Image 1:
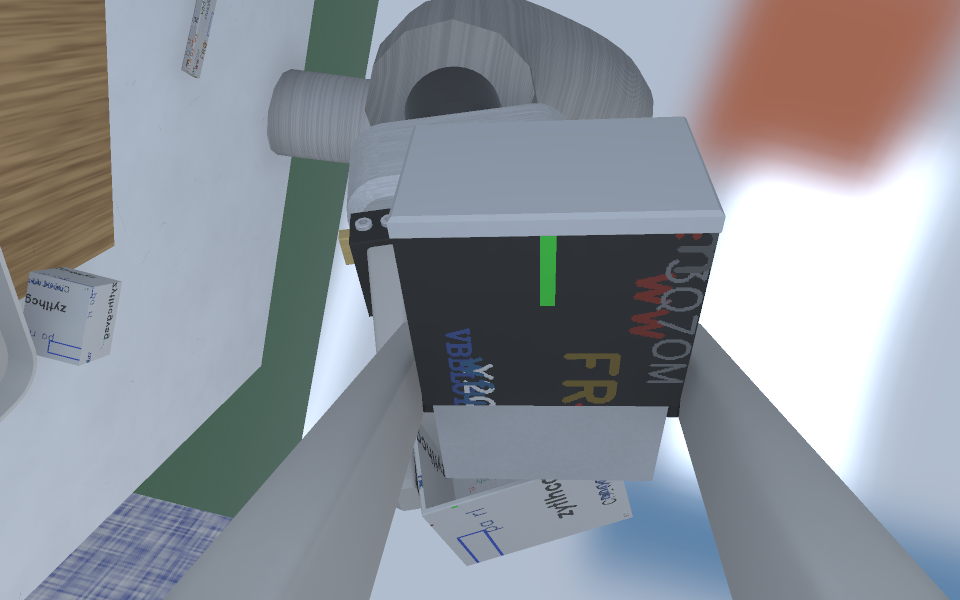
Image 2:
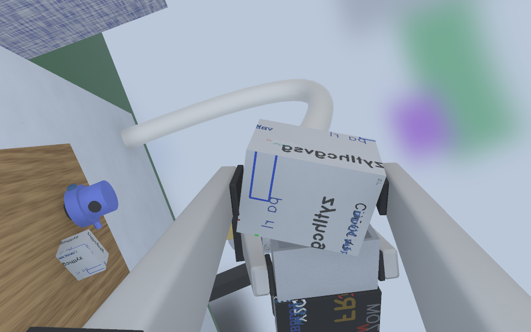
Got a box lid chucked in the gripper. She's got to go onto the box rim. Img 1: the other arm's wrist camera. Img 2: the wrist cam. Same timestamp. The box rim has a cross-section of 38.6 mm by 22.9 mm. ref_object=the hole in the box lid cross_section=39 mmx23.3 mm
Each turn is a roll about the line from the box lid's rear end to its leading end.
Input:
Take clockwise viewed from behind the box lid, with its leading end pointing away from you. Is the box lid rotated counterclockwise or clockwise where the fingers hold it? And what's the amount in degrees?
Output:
3.0° clockwise
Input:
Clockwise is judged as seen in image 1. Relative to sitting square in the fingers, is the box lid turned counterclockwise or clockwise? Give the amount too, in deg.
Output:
3.0° counterclockwise
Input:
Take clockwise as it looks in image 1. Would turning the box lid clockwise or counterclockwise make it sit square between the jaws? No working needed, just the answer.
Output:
Clockwise
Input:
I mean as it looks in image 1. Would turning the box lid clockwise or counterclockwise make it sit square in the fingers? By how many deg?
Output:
3.0° clockwise
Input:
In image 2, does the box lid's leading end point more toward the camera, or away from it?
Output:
Away
